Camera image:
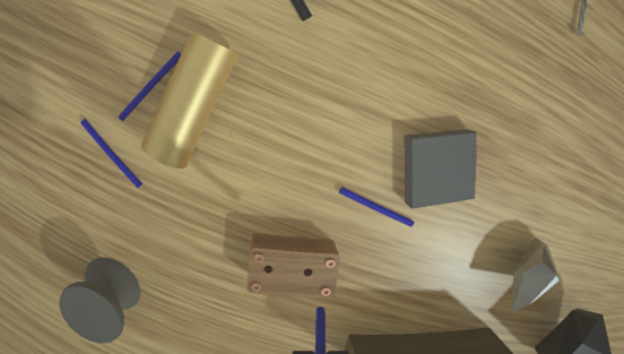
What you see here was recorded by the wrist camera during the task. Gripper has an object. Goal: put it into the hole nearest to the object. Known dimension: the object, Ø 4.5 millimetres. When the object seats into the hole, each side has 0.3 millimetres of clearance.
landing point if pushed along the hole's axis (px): [311, 272]
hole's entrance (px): [307, 272]
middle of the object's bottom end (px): [320, 310]
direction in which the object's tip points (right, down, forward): [0.00, 0.00, 1.00]
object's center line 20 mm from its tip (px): [320, 333]
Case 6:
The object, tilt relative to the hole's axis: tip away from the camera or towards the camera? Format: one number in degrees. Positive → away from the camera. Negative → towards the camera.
3.2
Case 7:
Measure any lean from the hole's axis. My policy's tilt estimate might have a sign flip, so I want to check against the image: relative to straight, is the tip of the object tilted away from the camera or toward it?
The tip is tilted away from the camera.
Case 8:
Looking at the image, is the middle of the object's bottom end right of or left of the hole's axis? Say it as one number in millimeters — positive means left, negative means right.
-2.2
